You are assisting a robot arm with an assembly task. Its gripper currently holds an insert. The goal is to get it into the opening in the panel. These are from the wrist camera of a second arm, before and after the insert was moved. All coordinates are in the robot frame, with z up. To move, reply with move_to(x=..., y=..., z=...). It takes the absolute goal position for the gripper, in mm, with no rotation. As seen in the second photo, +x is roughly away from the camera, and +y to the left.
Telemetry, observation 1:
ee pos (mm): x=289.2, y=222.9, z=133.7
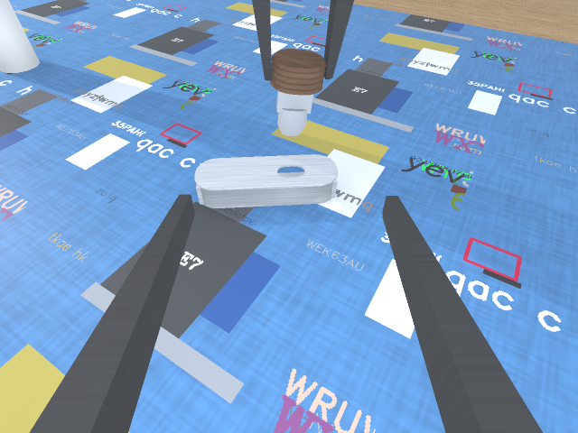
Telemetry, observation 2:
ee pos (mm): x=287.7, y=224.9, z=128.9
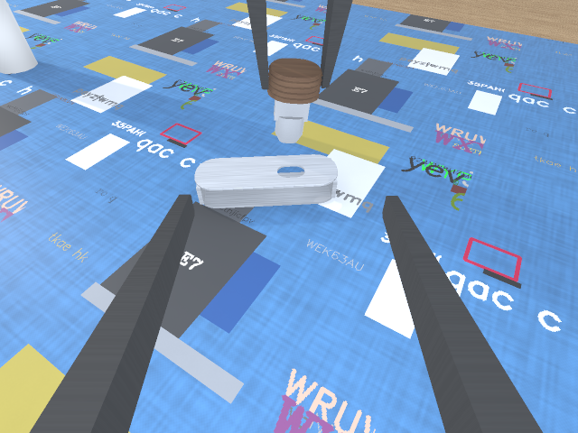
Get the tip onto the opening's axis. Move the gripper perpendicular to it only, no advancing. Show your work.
Now at x=287.7, y=224.9, z=128.9
Move by x=-8.8, y=-1.7, z=0.0
x: 287.7 - 8.8 = 278.9
y: 224.9 - 1.7 = 223.2
z: 128.9 + 0.0 = 128.9
So: move_to(x=278.9, y=223.2, z=128.9)

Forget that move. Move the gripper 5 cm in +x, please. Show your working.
Now at x=287.7, y=224.9, z=128.9
Move by x=50.0, y=0.0, z=0.0
x: 287.7 + 50.0 = 337.7
y: 224.9 + 0.0 = 224.9
z: 128.9 + 0.0 = 128.9
So: move_to(x=337.7, y=224.9, z=128.9)

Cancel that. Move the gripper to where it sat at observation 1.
move_to(x=289.2, y=222.9, z=133.7)
